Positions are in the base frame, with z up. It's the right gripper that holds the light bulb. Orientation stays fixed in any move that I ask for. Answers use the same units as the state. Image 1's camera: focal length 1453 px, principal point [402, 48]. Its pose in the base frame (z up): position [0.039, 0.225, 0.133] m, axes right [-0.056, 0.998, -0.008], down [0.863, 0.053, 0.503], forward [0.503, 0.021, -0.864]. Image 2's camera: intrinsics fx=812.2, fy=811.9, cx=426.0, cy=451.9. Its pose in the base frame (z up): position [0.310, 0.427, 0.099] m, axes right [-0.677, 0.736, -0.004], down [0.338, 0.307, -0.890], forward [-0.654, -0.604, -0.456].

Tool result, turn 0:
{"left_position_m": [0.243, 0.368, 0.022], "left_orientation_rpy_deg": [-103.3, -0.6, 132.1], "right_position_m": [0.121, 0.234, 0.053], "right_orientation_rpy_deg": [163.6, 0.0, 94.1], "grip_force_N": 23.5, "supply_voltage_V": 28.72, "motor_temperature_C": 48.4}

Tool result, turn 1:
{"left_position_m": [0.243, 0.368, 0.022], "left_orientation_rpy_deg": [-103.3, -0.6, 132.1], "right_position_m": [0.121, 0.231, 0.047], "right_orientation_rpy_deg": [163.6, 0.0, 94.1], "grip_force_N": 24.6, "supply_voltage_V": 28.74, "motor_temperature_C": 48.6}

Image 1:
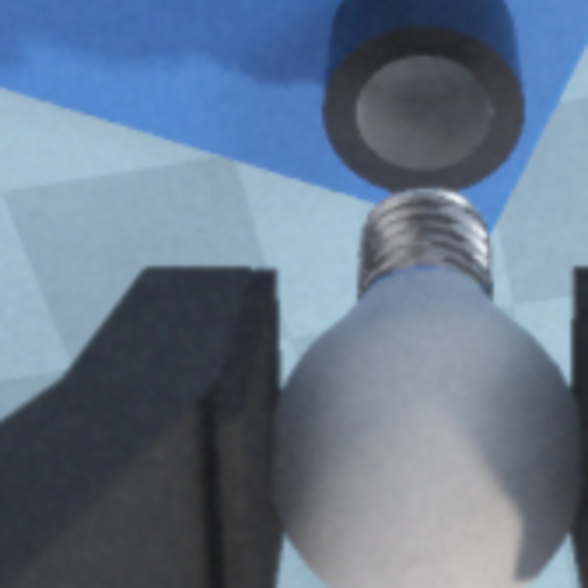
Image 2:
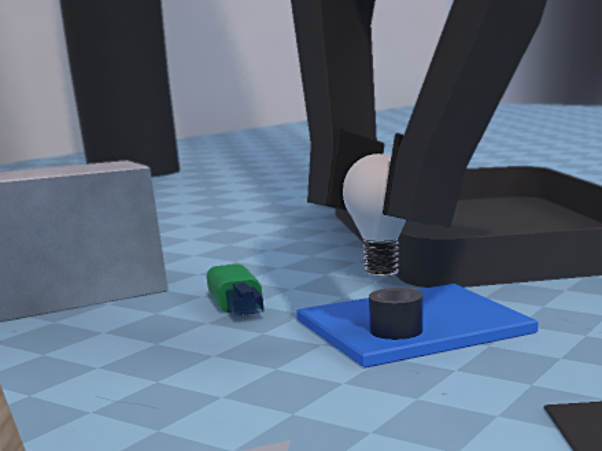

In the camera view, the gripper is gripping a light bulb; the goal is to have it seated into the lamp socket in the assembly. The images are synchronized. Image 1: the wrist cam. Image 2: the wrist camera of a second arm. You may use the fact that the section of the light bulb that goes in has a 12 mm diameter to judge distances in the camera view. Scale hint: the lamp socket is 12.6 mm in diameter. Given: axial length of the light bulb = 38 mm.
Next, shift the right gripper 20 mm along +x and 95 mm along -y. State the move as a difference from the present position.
[0.020, -0.095, 0.000]
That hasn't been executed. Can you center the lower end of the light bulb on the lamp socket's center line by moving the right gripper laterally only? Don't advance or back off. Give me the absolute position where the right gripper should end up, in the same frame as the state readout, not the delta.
[0.114, 0.231, 0.047]
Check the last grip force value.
24.6 N
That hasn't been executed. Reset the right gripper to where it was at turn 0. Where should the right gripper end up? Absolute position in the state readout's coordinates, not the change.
[0.121, 0.234, 0.053]
